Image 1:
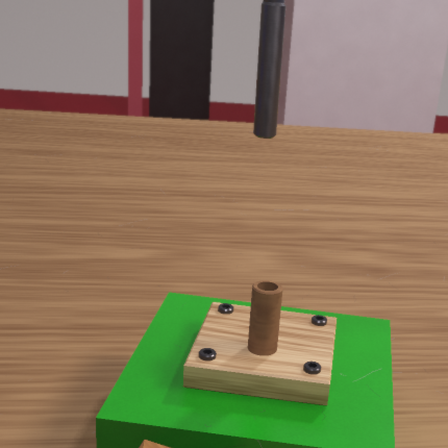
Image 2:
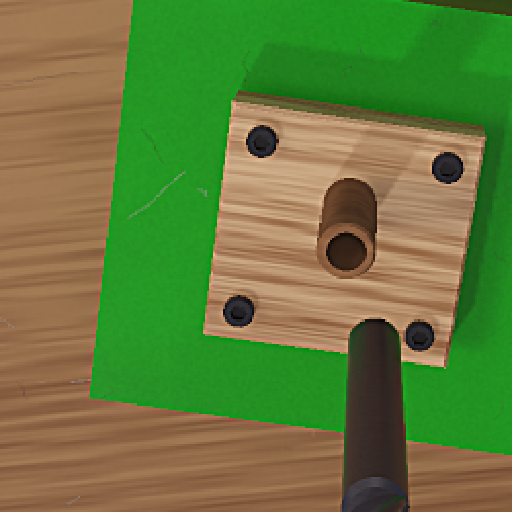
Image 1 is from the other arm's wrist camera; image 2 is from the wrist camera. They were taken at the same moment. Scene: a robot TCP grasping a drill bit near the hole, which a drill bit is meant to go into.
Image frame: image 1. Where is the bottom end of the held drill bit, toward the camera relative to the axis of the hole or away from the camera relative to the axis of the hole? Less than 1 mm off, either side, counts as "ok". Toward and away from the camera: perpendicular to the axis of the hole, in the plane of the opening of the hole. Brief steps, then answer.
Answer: Image 1: leading end at (264, 136), hole at (267, 286)
Image 2: leading end at (374, 340), hole at (346, 252)
Let g be the gap along the axis, d the offset away from image 1's camera, and s the offset to the right in image 1
s ≈ -4.0 mm
In image 1 it looks 36.9 mm out along the axis: 0.91 g + 0.43 d = 36.9
In image 2 it looks 9.2 mm out along the axis: 0.38 g + 0.92 d + 0.03 s = 9.2
Solving: g = 44.4 mm, d = -8.2 mm
Final answer: Toward
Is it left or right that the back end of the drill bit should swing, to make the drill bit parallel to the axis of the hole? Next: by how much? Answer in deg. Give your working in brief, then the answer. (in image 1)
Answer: Leading end at (264, 136)
20 mm back along its center line: (270, 52)
If it were straight, that would be at (270, 52)
The difference has a component of 0.6 px left
At about 4.24 px/mm, that's 0.6 / 4.24 = 0.1 mm
Its back end leans asin(0.1 / 20) = 0° that way
Final answer: 0°
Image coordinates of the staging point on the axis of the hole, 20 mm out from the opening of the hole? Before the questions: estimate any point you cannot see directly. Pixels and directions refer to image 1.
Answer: (273, 219)
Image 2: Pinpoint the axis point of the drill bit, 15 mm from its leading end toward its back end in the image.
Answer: (374, 411)
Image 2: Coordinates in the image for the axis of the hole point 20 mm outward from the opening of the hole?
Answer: (341, 311)
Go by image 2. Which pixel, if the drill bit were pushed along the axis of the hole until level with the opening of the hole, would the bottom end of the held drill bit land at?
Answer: (376, 197)
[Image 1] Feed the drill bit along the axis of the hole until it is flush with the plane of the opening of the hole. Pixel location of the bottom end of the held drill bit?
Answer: (252, 298)
